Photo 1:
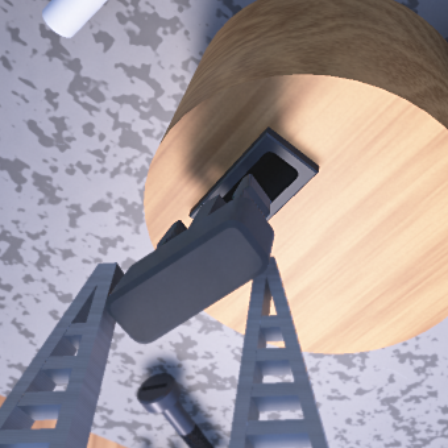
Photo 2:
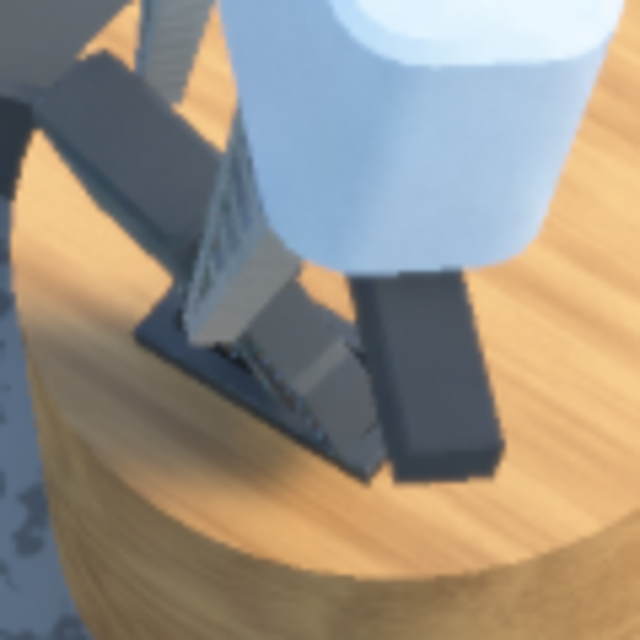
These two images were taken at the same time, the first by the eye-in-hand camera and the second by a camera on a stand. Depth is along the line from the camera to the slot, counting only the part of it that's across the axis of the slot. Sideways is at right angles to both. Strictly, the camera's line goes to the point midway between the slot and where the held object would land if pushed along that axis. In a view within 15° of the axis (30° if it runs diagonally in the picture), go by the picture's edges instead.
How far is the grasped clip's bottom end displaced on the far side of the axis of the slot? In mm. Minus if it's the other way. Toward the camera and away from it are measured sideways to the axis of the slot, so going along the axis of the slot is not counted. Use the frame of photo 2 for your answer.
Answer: -5.9
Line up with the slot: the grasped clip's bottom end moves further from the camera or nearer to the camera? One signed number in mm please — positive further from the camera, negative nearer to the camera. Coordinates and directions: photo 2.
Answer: +5.9
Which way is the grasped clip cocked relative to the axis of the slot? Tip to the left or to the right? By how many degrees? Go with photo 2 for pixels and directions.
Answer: 20.1 deg right
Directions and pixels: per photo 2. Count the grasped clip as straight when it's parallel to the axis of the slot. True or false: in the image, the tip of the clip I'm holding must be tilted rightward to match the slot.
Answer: False
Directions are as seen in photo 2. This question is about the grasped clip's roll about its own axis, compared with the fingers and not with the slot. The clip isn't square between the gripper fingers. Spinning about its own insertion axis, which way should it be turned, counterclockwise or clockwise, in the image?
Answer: clockwise
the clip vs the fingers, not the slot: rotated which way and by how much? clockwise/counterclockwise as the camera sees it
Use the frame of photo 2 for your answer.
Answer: counterclockwise, 28.3°
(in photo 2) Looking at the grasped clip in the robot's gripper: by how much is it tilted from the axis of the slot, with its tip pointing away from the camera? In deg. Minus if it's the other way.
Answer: -5.2
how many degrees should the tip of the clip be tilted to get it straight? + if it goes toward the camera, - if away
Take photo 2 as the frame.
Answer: -5.2°
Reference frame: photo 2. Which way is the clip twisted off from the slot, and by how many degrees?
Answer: Clockwise, 15.5°
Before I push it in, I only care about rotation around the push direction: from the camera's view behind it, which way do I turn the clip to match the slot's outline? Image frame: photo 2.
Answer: Counterclockwise
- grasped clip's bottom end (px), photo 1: (221, 213)
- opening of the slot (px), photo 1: (251, 195)
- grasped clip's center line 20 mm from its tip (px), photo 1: (207, 242)
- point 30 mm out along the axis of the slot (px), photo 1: (226, 287)
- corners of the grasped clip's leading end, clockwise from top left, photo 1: (171, 224), (250, 173), (271, 201), (193, 251)
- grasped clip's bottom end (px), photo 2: (306, 377)
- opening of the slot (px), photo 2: (288, 352)
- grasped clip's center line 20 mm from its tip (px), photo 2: (226, 269)
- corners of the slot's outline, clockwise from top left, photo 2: (217, 263), (410, 382), (360, 442), (167, 323)
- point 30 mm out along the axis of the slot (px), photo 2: (274, 191)
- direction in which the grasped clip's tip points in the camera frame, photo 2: [0.36, 0.47, 0.80]
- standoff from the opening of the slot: 4.6 mm
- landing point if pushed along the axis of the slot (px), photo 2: (308, 401)
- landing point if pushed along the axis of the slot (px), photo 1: (225, 200)
